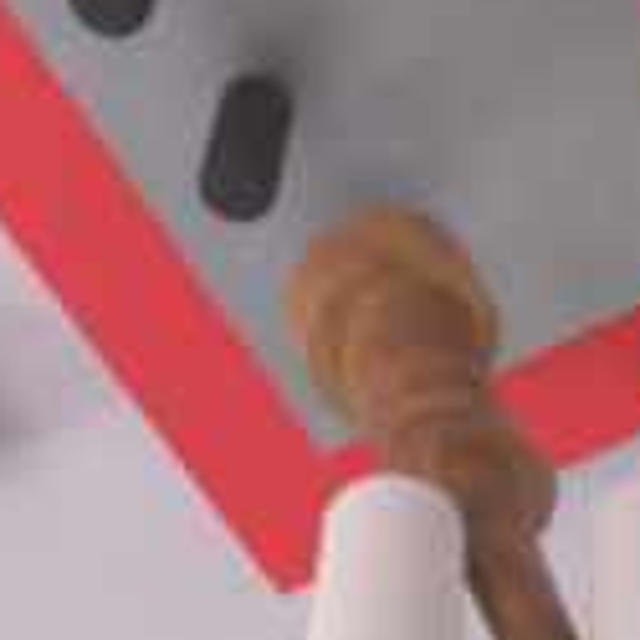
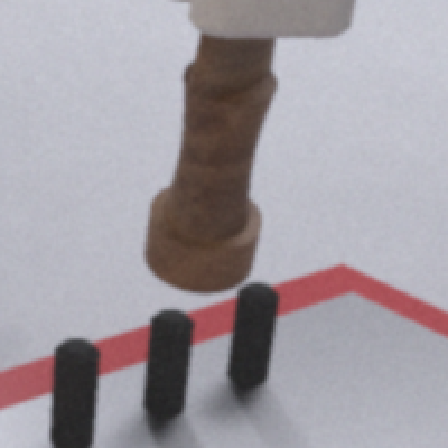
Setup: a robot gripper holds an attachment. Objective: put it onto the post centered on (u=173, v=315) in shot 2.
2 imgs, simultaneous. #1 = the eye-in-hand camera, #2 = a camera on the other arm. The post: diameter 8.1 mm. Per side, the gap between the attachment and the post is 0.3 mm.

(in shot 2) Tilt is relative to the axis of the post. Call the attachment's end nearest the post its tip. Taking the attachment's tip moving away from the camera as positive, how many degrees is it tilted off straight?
16°

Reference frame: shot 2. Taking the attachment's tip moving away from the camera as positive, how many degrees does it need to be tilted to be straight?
-16°

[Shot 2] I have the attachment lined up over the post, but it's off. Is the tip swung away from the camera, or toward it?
Away from the camera.

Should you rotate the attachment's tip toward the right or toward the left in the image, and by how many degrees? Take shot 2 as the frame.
Toward the right, 3°

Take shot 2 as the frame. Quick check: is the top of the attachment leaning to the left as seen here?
No.

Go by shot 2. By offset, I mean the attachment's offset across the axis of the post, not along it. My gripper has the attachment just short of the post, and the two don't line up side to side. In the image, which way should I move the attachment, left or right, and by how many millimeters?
Left, 3.1 mm

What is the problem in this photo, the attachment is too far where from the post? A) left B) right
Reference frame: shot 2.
B

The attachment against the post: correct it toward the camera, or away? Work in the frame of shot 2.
away

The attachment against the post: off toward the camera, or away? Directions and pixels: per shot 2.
toward the camera
